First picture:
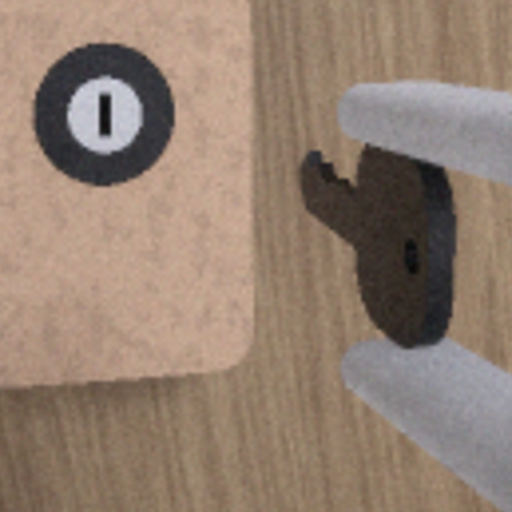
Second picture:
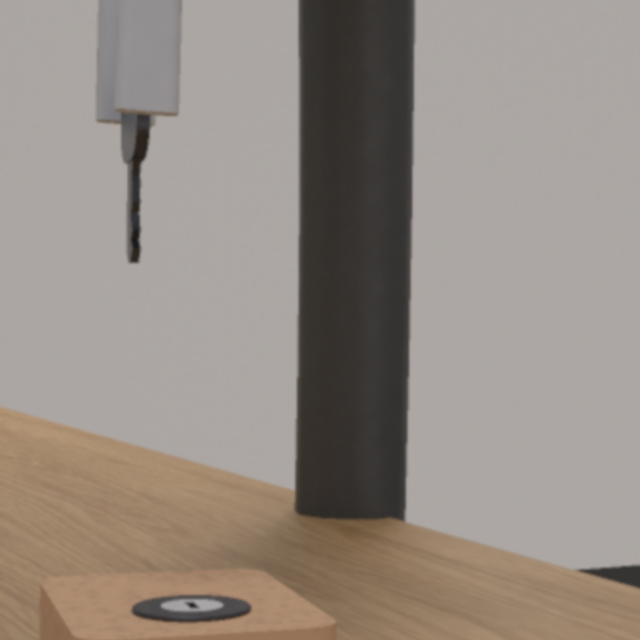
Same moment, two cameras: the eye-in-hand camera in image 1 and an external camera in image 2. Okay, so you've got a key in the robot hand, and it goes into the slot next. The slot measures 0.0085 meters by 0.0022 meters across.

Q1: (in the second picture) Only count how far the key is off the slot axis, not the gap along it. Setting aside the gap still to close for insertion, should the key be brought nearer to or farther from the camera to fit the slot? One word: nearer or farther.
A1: farther

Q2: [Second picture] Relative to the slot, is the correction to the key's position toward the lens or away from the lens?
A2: Away from the lens

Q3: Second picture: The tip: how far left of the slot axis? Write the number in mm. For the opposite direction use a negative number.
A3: 15

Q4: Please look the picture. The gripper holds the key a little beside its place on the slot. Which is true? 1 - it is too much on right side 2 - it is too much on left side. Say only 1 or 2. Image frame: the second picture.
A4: 2

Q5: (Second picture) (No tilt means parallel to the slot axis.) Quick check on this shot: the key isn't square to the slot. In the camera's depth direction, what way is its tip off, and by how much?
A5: Toward the camera, 3°

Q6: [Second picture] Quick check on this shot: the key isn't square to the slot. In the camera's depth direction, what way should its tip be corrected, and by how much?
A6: Away from the camera, 3°

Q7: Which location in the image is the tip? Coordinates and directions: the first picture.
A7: (307, 175)

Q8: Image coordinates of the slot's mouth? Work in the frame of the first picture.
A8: (105, 115)

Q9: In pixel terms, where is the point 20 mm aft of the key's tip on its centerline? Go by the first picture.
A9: (358, 210)

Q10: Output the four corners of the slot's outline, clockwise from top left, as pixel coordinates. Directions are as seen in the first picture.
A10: (98, 93), (110, 92), (111, 137), (99, 137)

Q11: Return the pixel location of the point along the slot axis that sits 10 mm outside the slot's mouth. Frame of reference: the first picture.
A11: (113, 121)

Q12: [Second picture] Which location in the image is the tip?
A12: (133, 263)

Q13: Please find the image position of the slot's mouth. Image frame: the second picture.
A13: (192, 605)

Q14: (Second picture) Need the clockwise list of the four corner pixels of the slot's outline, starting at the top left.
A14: (183, 602), (193, 601), (200, 608), (191, 609)

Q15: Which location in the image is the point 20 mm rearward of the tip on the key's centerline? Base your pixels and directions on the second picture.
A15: (134, 174)

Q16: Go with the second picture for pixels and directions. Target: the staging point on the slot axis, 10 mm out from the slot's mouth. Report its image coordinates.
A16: (193, 562)

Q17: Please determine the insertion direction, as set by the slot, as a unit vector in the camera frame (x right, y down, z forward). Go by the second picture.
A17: [-0.03, 1.00, 0.04]

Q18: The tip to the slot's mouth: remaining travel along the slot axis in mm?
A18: 79 mm

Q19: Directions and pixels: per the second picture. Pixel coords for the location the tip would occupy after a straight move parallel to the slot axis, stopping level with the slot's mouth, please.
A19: (126, 609)

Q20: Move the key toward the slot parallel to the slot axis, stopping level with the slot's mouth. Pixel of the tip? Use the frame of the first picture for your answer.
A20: (182, 108)

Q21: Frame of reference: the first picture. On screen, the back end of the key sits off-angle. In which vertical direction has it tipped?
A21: Down

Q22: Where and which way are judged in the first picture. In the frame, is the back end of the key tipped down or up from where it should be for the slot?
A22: down
